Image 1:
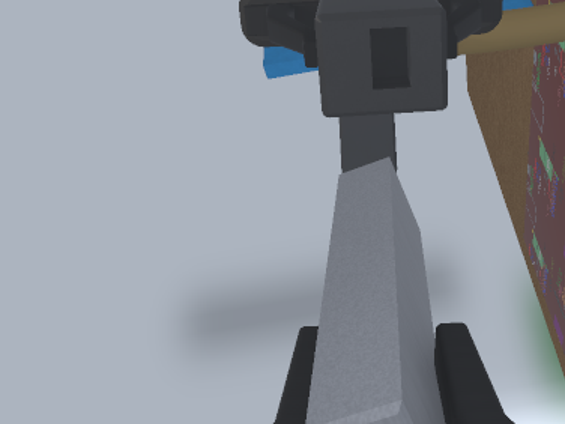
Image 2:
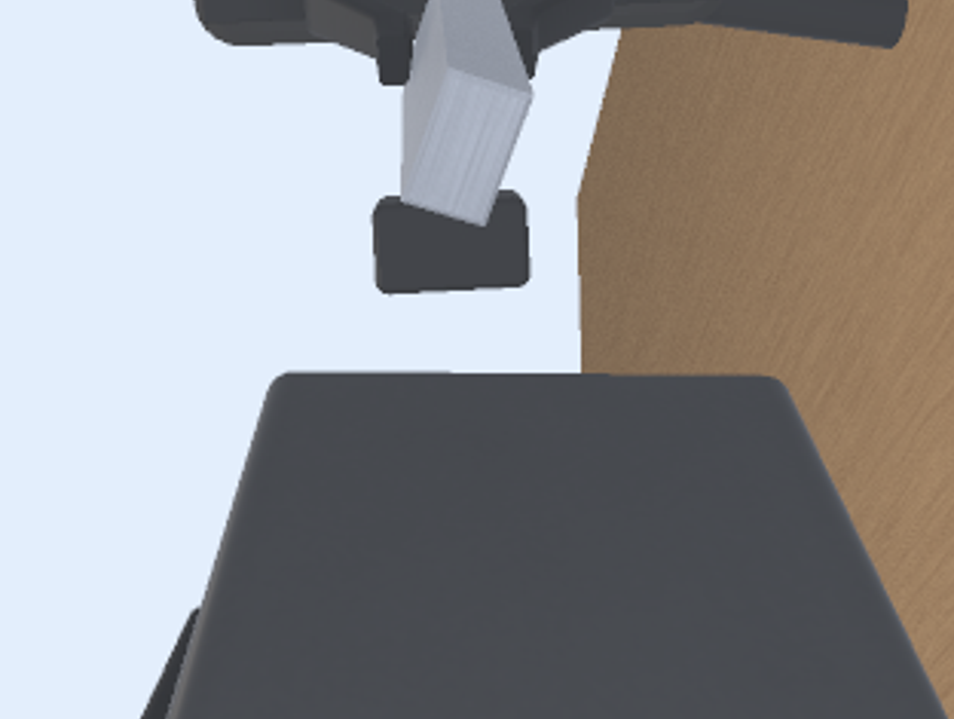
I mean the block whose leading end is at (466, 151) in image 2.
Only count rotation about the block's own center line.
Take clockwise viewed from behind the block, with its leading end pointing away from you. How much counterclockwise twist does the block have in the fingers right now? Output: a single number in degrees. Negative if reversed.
22
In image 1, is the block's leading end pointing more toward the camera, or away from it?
away
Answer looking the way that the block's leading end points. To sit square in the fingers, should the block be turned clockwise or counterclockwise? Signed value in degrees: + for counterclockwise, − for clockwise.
-22
